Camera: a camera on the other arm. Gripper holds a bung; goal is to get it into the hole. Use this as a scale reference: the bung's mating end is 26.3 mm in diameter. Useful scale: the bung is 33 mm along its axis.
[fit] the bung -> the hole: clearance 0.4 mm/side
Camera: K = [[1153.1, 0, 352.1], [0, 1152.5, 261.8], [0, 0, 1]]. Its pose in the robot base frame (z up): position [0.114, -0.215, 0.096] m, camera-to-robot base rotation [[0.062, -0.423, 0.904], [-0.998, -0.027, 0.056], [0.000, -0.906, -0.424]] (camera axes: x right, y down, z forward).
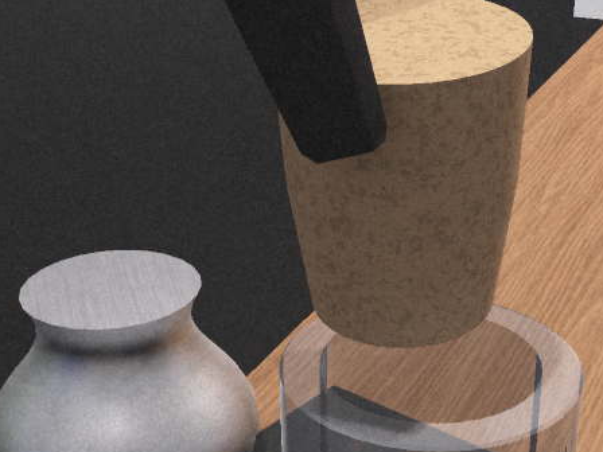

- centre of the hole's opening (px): (430, 362)
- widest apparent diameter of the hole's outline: 222 px
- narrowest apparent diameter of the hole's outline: 112 px
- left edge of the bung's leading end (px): (312, 294)
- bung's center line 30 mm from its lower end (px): (400, 61)
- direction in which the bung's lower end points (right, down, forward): [0.03, 0.85, 0.52]
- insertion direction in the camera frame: [0.00, 0.90, 0.43]

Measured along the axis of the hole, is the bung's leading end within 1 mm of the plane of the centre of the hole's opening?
no
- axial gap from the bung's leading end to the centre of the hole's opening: 8 mm
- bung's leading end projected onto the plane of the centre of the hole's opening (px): (401, 351)

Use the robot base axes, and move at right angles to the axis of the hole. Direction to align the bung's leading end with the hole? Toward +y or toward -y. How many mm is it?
-y, 4 mm

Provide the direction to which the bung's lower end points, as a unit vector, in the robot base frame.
[0.11, -0.02, -0.99]

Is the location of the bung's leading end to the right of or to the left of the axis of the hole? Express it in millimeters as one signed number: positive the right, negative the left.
-4

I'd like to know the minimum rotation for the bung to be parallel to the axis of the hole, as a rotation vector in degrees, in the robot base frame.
[1, 6, 0]

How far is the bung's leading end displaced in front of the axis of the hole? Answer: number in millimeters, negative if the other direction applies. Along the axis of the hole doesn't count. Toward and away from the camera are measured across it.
-2

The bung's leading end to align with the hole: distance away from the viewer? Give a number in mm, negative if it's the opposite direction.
-2

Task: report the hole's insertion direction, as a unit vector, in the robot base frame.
[0.00, 0.00, -1.00]

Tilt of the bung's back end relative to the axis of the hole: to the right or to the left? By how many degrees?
left, 1°

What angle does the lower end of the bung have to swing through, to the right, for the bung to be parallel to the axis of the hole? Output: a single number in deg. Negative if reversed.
-1

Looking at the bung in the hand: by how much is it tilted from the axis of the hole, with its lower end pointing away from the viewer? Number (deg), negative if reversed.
6
